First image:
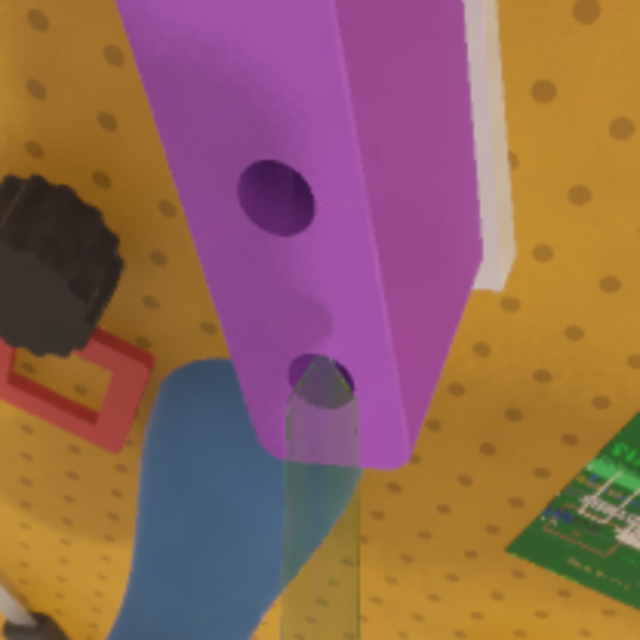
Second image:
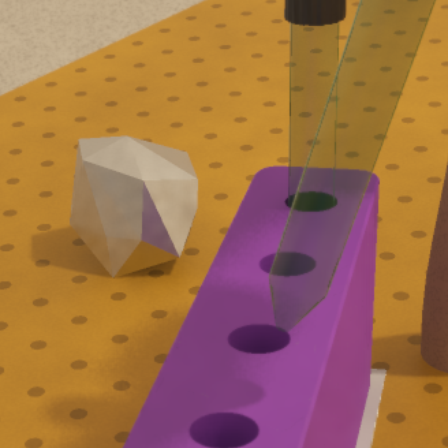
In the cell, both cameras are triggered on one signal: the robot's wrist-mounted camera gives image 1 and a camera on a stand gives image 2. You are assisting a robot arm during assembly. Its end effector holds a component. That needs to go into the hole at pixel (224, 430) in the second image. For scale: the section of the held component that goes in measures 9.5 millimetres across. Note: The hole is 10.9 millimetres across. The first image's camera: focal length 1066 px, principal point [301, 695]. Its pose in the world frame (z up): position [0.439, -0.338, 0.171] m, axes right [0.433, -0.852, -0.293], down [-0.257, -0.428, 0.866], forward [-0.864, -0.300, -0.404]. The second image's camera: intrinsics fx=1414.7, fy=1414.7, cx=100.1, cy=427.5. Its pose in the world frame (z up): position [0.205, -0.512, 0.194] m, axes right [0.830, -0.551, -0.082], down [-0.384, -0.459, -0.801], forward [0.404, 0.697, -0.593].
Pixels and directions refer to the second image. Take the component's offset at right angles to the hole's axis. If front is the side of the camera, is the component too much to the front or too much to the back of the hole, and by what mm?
Too much to the back, 12.5 mm.
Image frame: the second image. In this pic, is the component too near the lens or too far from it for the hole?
Too far
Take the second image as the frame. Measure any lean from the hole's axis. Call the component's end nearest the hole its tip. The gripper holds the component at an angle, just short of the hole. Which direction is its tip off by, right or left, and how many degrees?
Left, 15 degrees
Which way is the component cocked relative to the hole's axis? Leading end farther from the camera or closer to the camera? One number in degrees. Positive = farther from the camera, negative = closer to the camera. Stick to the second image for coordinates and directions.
9
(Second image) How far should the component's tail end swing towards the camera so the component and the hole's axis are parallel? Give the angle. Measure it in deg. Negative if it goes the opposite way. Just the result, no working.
-9
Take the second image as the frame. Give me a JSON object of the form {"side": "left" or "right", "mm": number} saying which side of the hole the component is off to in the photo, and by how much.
{"side": "right", "mm": 9.3}
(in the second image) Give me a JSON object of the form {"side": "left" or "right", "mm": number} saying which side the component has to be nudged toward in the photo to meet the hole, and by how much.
{"side": "left", "mm": 9.3}
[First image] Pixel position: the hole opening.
[321, 381]
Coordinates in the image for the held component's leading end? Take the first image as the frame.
[322, 360]
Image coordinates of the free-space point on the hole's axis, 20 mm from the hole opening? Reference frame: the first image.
[279, 475]
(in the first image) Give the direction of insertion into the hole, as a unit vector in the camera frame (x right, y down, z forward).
[0.31, -0.82, 0.48]
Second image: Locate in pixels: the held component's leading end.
[283, 327]
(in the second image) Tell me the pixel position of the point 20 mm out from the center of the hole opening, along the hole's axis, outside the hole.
[222, 315]
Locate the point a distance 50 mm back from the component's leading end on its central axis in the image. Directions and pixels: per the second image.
[384, 38]
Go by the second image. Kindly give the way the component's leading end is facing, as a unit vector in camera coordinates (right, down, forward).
[-0.19, 0.74, 0.65]
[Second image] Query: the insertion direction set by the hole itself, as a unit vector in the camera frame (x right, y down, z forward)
[0.06, 0.85, 0.52]
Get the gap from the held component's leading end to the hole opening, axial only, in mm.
11.4 mm
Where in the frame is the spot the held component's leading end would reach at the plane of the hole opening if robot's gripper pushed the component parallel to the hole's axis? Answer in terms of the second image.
[282, 389]
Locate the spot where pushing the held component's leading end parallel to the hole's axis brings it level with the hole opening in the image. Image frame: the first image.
[347, 306]
